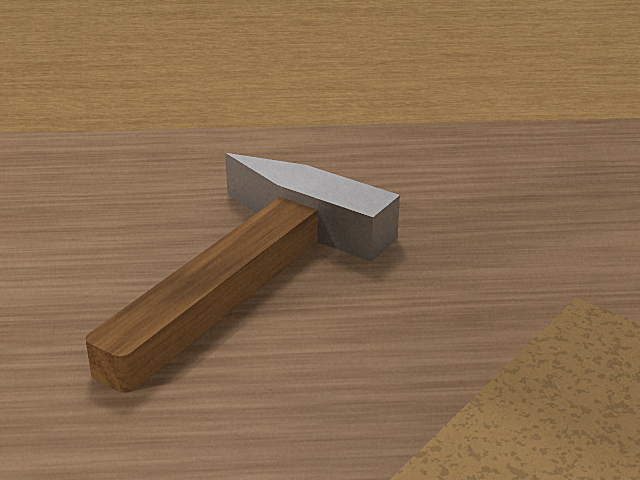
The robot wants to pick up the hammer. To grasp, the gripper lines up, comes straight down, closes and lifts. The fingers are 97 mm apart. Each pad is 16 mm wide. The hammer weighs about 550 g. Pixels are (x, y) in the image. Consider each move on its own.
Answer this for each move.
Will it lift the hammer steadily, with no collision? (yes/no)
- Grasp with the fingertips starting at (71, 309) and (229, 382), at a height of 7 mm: no
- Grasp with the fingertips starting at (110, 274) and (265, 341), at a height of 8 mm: no
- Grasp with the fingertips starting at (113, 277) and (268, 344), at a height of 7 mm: no
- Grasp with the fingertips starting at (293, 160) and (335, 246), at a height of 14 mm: yes
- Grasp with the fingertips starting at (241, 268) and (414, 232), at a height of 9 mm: no
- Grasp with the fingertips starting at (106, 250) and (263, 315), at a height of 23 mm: no
